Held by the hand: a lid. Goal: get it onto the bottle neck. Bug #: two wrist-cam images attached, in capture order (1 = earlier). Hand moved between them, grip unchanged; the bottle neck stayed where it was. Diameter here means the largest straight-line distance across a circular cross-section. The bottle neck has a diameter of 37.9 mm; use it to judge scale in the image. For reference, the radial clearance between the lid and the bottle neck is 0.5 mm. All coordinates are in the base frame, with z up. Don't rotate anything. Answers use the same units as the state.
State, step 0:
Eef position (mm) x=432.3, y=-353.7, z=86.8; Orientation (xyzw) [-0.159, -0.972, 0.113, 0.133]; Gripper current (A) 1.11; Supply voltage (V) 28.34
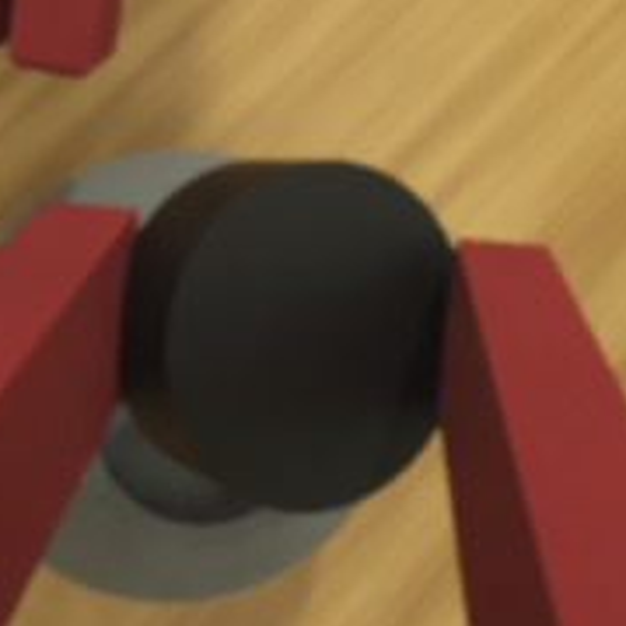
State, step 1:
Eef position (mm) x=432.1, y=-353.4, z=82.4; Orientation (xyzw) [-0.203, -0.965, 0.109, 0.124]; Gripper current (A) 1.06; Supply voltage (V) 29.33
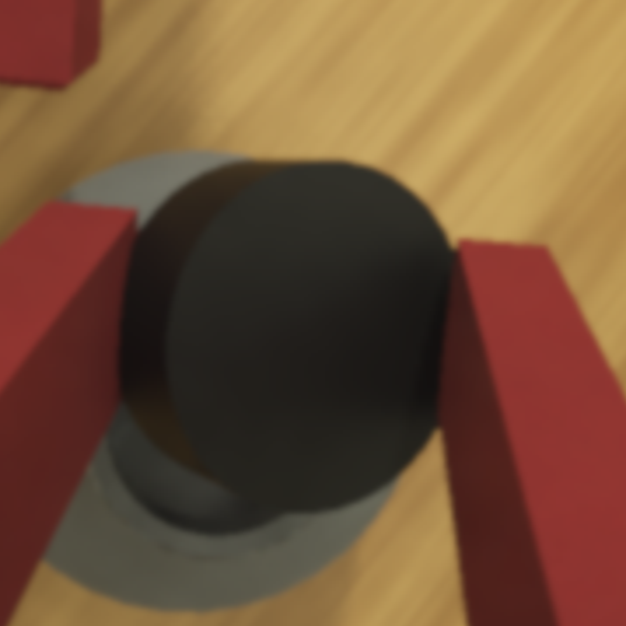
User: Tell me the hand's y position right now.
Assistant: -353.4
